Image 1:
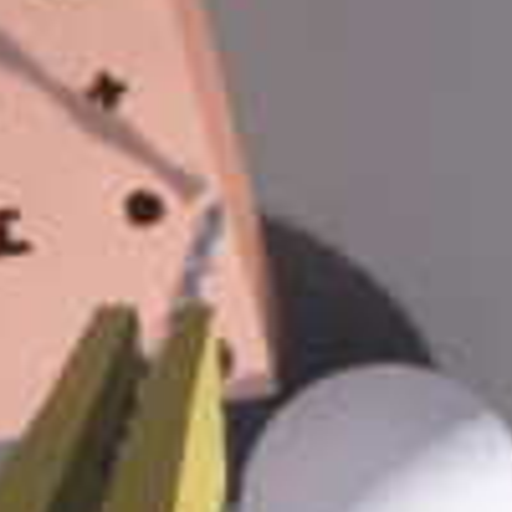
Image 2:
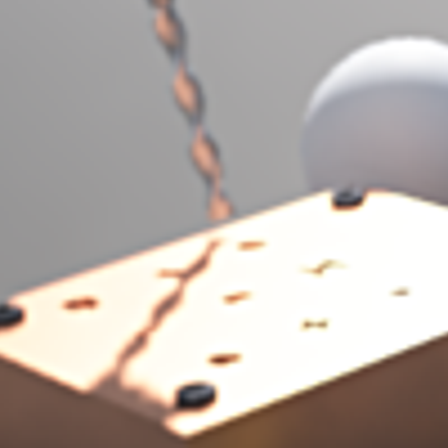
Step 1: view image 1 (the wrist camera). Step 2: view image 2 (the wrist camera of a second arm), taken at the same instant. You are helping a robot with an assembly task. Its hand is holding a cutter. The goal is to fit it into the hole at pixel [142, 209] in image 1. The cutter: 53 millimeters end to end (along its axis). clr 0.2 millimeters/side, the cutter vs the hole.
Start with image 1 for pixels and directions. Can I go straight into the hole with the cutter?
No. Swing the cutter's rear end 6° right and 11° away from the camera, pivoting on its leading end. Move the cutter 6.8 mm left and 1.3 mm away from the camera. Then slide it straight in.

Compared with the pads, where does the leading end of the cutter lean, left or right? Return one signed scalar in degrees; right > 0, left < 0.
0

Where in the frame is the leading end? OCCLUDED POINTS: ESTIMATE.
[217, 217]

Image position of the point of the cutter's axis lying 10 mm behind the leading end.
[203, 256]

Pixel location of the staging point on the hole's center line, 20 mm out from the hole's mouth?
[125, 331]

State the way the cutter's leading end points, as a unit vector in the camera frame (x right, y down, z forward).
[0.00, -0.39, 0.92]

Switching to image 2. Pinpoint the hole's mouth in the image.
[251, 245]

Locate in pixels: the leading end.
[221, 215]

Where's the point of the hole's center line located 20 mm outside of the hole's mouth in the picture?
[236, 85]

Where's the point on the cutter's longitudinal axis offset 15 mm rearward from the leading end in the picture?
[191, 107]

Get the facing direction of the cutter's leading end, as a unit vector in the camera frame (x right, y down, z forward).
[0.23, 0.90, 0.38]

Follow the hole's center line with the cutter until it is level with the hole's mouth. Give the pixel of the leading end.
[223, 231]

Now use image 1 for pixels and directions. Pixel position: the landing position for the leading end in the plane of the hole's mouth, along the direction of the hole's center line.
[218, 206]
